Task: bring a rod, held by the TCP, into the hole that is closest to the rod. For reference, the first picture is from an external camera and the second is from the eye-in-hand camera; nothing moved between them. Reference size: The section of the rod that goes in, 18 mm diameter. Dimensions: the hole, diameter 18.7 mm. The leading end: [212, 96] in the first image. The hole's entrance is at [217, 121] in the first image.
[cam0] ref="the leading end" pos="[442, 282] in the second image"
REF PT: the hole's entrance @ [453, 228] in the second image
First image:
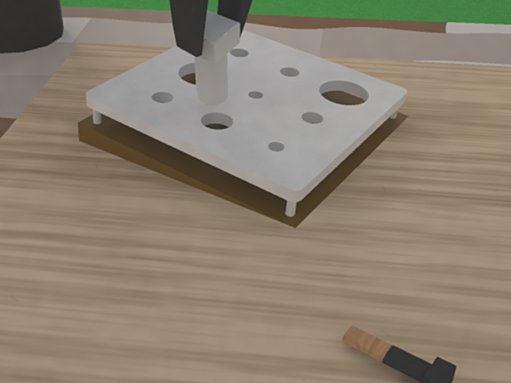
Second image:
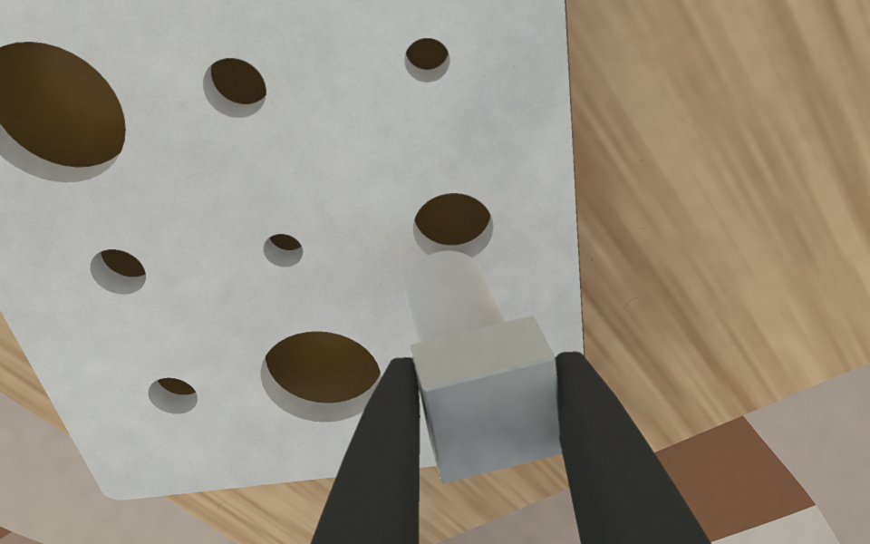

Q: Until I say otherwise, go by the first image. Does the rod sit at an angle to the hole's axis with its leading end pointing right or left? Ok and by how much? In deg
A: Right, 5 degrees
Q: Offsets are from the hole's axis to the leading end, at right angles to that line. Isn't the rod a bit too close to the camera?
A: No
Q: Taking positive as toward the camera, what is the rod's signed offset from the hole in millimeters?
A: -6.6 mm
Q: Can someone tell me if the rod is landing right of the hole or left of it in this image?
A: It's landing left of it.
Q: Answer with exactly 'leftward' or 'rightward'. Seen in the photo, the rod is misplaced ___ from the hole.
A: leftward
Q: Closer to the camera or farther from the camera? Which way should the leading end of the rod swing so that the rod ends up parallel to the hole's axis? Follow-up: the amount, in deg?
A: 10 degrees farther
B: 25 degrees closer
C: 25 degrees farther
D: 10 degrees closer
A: D
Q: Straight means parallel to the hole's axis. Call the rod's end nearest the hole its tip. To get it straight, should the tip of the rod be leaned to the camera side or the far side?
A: Lean it 10° to the camera side.
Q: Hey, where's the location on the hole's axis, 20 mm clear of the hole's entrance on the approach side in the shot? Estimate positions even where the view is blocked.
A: [218, 90]
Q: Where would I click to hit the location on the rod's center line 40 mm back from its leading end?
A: [209, 37]
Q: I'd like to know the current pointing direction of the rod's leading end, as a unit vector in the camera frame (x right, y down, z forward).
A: [0.00, 0.68, 0.73]
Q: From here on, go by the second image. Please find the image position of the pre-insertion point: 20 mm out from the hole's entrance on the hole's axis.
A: [456, 277]
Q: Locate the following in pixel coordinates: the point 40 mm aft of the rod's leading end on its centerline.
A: [486, 396]
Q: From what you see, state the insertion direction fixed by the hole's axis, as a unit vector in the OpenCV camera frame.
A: [-0.01, -0.55, 0.83]
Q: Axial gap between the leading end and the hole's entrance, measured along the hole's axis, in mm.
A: 12.1 mm
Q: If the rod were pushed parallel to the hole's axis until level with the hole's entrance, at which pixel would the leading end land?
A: [441, 253]
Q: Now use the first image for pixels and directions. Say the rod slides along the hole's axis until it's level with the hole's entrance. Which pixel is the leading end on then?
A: [211, 114]
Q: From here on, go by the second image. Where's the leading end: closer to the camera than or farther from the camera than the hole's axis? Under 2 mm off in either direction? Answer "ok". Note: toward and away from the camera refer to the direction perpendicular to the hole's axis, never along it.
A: Farther
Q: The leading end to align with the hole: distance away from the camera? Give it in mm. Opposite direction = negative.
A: -6.7
